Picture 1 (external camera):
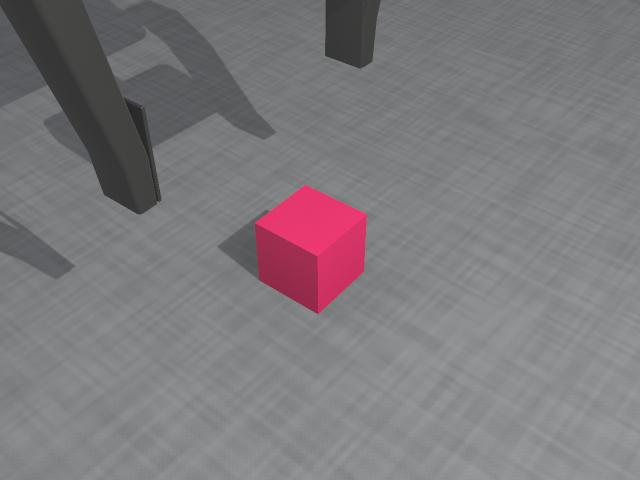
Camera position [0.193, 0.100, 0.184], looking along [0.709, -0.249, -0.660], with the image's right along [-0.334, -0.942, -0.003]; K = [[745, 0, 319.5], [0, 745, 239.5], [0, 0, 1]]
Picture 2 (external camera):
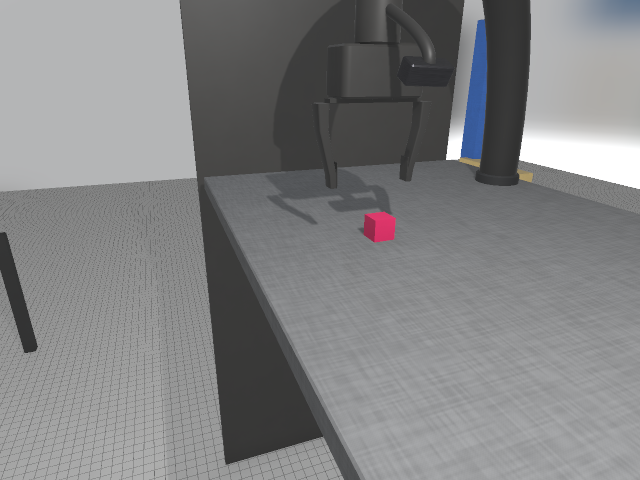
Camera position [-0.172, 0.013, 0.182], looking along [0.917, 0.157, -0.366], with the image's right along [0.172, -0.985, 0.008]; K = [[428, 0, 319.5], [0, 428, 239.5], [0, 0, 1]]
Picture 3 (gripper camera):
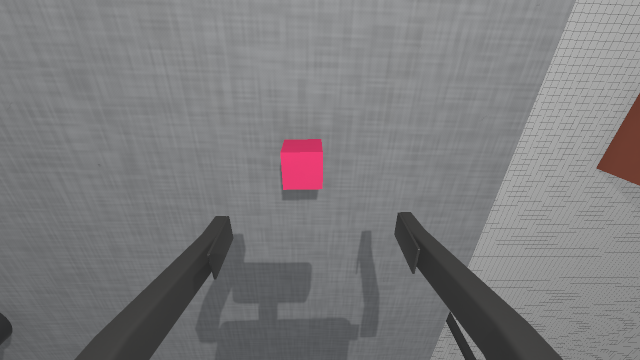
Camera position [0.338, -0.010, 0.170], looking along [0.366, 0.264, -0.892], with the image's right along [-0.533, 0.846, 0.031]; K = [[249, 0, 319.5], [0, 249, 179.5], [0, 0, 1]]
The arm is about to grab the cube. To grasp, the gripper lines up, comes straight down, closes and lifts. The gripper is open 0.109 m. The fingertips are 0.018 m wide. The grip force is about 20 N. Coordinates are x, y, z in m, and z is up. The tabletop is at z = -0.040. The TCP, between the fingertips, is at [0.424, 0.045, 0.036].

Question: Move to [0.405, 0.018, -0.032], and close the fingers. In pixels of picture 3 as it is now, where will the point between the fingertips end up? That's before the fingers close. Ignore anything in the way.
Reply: [297, 148]

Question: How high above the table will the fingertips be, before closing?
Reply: 0.008 m

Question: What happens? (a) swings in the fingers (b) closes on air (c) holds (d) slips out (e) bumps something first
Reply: c

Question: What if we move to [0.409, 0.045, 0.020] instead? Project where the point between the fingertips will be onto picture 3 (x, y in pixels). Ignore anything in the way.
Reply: [325, 196]

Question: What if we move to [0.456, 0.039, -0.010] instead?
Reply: [288, 215]
